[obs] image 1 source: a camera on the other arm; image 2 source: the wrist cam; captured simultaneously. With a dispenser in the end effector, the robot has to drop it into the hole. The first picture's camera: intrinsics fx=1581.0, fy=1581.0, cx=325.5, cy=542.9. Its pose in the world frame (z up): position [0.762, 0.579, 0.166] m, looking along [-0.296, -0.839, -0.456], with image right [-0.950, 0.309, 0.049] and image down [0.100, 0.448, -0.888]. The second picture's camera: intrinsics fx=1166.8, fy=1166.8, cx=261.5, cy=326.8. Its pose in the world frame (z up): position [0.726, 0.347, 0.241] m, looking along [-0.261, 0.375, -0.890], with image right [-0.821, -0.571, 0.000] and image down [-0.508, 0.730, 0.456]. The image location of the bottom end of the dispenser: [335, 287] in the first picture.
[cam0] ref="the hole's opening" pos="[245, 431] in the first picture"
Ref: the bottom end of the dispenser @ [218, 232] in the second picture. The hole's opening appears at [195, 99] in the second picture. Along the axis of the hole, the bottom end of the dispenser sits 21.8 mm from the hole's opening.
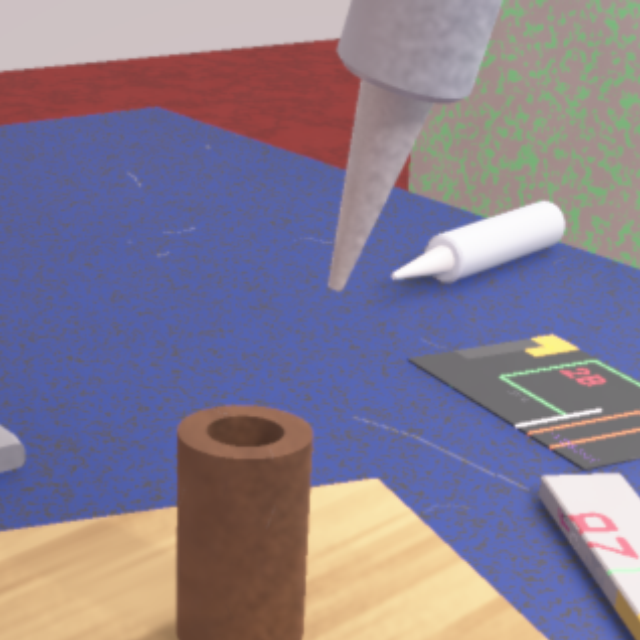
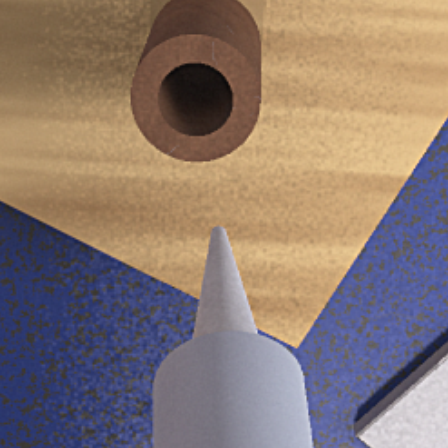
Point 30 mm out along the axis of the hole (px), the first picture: [251, 211]
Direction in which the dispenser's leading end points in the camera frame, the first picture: [-0.28, 0.81, 0.52]
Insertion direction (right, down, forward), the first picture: [-0.05, 0.89, 0.46]
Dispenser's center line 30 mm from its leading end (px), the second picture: [229, 397]
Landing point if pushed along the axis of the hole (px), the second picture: [223, 173]
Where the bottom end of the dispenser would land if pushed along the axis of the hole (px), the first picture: [326, 445]

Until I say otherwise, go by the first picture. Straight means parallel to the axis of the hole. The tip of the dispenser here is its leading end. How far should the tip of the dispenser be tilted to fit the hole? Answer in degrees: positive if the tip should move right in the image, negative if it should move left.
+13.5°

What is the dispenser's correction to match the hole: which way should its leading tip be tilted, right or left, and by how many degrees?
Right, 13.5 degrees

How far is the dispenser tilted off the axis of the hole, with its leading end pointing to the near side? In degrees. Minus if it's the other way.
-5.5

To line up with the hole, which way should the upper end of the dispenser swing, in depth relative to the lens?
Away from the lens

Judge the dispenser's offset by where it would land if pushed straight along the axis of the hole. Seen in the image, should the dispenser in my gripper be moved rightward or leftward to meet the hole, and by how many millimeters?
Leftward, 10.9 mm

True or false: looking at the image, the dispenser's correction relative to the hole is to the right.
False

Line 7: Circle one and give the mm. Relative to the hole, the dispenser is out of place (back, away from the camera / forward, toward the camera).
Forward, toward the camera, 3.7 mm

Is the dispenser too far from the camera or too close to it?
Too close to the camera, by 3.7 mm.

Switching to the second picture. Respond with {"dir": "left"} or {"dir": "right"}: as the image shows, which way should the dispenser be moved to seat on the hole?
{"dir": "left"}

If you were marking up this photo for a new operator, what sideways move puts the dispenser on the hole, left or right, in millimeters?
Left, 5.2 mm

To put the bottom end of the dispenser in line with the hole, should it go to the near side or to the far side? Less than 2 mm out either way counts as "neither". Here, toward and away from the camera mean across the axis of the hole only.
Near side

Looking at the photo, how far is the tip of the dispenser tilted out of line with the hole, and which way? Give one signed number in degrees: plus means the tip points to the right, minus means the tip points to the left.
-5.8°
